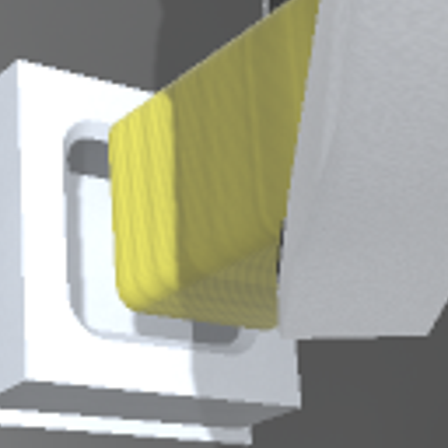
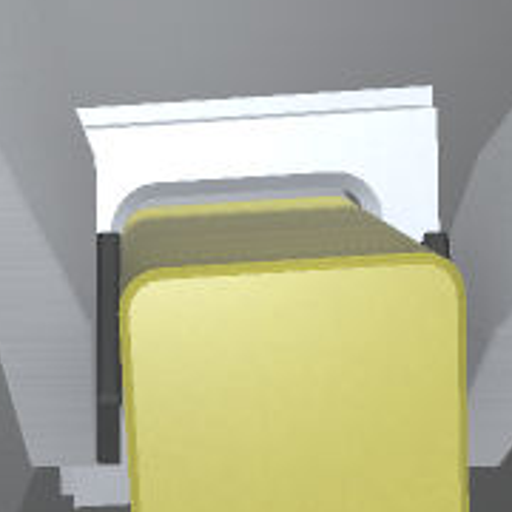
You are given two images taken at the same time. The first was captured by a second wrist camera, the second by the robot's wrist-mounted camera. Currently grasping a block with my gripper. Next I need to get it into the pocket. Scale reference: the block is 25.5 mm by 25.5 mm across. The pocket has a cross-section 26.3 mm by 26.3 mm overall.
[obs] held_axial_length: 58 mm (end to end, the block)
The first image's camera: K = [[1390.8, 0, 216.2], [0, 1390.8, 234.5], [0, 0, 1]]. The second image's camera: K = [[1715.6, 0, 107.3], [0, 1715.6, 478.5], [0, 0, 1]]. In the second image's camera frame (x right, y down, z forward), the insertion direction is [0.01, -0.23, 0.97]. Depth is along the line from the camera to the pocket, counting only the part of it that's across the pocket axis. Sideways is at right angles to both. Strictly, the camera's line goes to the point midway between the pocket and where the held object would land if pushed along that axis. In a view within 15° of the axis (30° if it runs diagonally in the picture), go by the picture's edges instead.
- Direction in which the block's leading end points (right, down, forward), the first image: [-0.59, 0.32, 0.74]
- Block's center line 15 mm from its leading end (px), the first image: [266, 187]
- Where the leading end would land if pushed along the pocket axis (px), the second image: [241, 312]
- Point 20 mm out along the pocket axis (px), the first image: [257, 185]
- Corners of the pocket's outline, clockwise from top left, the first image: [73, 127], [235, 163], [250, 344], [81, 322]
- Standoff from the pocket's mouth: 6.9 mm
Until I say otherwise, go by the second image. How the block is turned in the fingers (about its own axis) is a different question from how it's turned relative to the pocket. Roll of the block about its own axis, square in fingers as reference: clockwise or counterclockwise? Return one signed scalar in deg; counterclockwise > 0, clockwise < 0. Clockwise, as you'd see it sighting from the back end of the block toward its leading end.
+4
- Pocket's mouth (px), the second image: [250, 313]
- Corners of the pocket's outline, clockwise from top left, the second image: [124, 201], [365, 185], [372, 421], [138, 435]
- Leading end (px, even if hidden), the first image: [193, 227]
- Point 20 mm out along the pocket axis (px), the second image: [264, 341]
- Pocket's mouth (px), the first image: [163, 238]
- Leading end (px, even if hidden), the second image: [245, 321]
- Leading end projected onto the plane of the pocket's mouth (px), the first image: [162, 244]
